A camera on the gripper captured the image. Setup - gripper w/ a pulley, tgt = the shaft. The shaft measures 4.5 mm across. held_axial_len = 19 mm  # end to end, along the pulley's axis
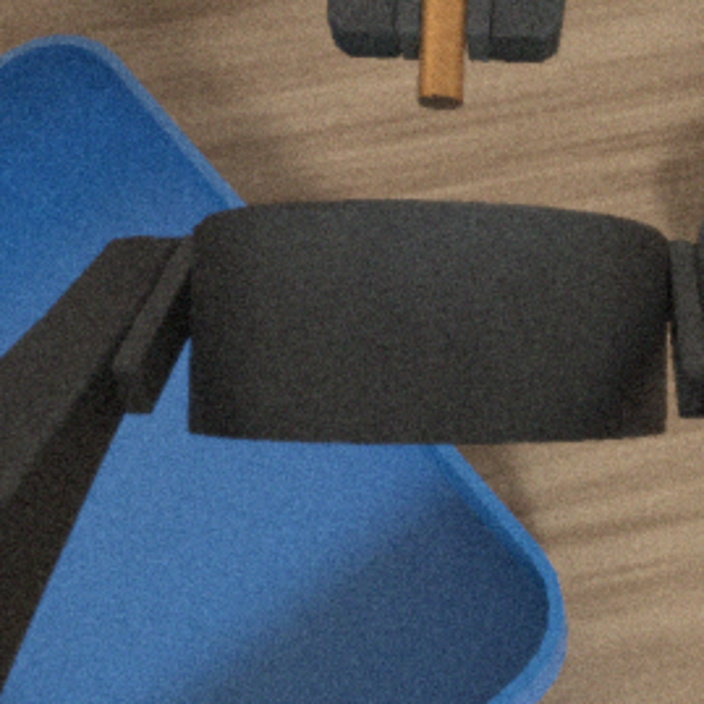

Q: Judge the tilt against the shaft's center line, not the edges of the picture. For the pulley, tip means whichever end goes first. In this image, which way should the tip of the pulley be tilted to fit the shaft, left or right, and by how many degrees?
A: Right, 2 degrees
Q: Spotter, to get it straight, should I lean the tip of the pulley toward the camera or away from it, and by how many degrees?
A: Away from the camera, 6°
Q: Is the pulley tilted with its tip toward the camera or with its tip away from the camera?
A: It's tilted 6° with its tip toward the camera.
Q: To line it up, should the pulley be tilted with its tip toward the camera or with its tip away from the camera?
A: Tilt it 6° with its tip away from the camera.
